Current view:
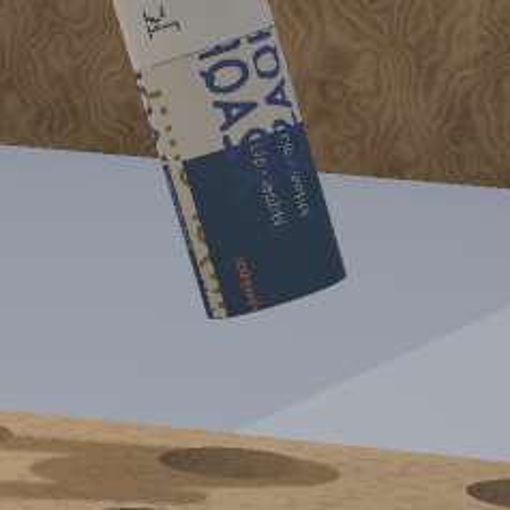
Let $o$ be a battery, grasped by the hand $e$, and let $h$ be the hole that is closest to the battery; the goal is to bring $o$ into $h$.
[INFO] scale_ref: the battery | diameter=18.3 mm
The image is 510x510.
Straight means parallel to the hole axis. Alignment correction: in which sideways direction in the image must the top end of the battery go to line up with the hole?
Right
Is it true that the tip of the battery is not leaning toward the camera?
No
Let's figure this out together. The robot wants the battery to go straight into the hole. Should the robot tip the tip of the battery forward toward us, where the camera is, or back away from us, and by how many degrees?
Back away from us, 2.8 degrees.
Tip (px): (277, 298)
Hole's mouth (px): (232, 462)
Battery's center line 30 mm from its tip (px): (210, 71)
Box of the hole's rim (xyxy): [159, 447, 305, 478]
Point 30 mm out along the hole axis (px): (248, 231)
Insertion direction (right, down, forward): [-0.03, 0.96, 0.27]
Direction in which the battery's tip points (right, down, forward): [0.31, 0.94, 0.16]
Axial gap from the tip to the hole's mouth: 21.6 mm
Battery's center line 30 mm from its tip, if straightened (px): (295, 60)
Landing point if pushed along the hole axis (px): (265, 463)
